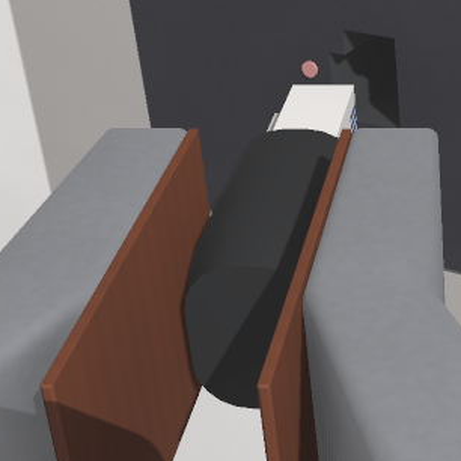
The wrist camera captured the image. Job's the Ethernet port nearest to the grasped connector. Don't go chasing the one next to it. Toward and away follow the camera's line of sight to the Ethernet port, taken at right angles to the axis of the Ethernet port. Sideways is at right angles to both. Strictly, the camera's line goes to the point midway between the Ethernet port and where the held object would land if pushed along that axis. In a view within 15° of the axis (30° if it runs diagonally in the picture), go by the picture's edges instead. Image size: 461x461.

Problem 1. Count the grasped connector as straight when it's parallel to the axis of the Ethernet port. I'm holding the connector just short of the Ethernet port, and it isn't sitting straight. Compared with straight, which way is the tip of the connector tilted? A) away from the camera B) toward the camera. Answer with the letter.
A

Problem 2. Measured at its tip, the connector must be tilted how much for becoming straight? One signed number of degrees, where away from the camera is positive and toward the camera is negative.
-18°

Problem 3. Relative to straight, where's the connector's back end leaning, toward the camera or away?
It's leaning toward the camera.

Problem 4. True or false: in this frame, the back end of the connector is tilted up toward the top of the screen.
False

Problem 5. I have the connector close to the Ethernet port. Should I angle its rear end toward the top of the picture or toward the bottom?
Top

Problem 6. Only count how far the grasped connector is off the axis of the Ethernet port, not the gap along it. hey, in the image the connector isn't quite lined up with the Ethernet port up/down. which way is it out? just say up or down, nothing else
down

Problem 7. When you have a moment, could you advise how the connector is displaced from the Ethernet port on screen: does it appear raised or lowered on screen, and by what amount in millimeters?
Lowered, 1 mm
